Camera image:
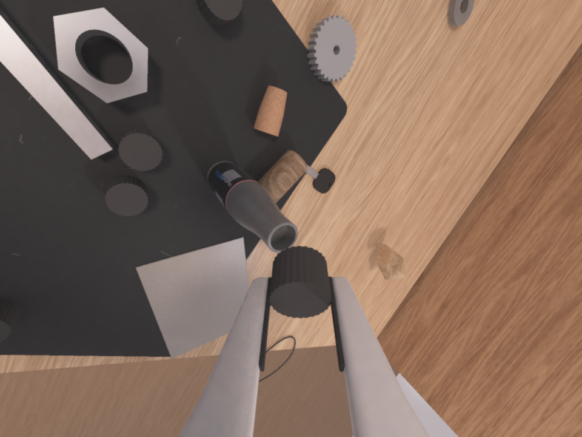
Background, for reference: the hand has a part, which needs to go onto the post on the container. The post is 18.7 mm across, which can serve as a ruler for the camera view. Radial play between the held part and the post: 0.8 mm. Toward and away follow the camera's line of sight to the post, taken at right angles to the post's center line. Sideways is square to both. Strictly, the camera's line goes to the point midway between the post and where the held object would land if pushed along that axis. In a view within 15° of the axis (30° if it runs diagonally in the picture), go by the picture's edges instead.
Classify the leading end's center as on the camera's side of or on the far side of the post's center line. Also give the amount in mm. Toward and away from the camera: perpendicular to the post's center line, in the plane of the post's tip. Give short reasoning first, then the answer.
Leading end at (299, 265), post at (283, 238)
Gap along the axis ≈ 23.2 mm
Pushed straight on, it lands at (276, 240)
Its miss has a component of 3.4 px towards the camera
Scale that way ≈ 1.39 px/mm
Offset = 3.4 / 1.39 = 2.4 mm
Final answer: 2.4 mm to the camera's side
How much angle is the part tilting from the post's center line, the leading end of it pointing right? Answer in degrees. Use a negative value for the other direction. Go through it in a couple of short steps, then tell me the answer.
Leading end at (299, 265)
10 mm back along its center line: (300, 283)
If it were straight, that would be at (312, 278)
The difference has a component of 12.0 px left
At about 2.4 px/mm, that's 12.0 / 2.4 = 5.0 mm
Its back end leans asin(5.0 / 10) = 30° that way, so its leading end points right
Final answer: 30
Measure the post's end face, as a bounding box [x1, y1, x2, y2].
[267, 222, 298, 253]
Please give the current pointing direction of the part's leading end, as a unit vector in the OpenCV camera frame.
[0.02, -0.60, 0.80]
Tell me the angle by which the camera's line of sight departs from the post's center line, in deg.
43
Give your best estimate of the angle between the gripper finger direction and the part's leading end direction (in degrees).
0
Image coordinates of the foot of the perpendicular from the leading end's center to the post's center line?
(307, 262)
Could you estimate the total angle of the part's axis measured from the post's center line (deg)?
32
